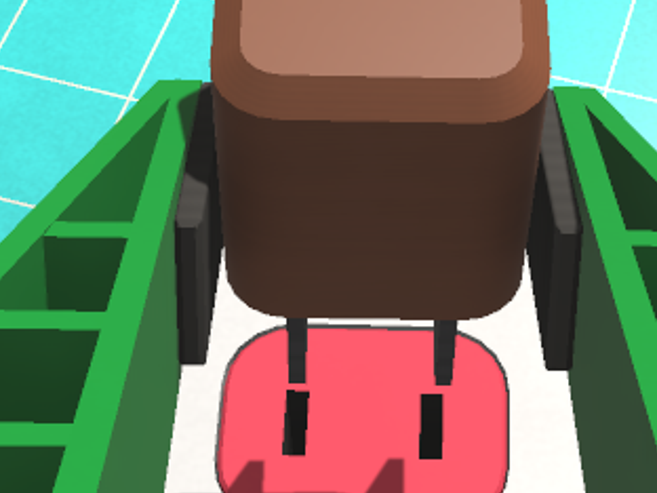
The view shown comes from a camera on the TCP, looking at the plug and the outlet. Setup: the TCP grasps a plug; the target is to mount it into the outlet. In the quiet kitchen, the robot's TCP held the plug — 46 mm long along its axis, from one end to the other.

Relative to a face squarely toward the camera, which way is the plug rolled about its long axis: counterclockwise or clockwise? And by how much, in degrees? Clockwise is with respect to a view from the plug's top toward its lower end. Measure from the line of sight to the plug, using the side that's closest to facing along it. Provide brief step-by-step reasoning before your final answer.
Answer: Across its lower end, its midline runs from (289, 355) to (450, 358)
Square to the camera, that would run from (289, 354) to (450, 359)
So it's rolled about 1° counterclockwise
Final answer: 1° counterclockwise
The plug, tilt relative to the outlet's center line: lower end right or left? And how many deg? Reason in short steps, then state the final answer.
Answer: Lower end at (370, 356)
30 mm back along its center line: (377, 138)
If it were straight, that would be at (365, 149)
The difference has a component of 12.1 px right
At about 13.28 px/mm, that's 12.1 / 13.28 = 0.9 mm
Its top leans asin(0.9 / 30) = 2° that way, so its lower end points left
Final answer: 2° left
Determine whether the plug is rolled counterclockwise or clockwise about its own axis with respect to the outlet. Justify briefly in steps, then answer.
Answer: Across its lower end, its midline runs from (289, 355) to (450, 358)
Matched to the outlet, that would run from (289, 353) to (450, 360)
So it's rolled about 2° counterclockwise
Final answer: counterclockwise
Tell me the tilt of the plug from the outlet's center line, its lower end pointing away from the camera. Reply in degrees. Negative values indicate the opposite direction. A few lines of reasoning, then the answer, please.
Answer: If it were straight, the plug would be seen about 31° from end-on
It's seen about 33° from end-on
Its top leans 33 - 31 = 2° farther from the camera, so its lower end points closer to the camera
Final answer: -2
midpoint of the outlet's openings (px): (363, 424)
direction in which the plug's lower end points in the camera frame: [-0.03, 0.60, 0.80]
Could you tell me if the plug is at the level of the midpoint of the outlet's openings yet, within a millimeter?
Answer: no
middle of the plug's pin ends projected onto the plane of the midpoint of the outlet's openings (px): (372, 424)
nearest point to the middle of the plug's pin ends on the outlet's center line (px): (361, 356)
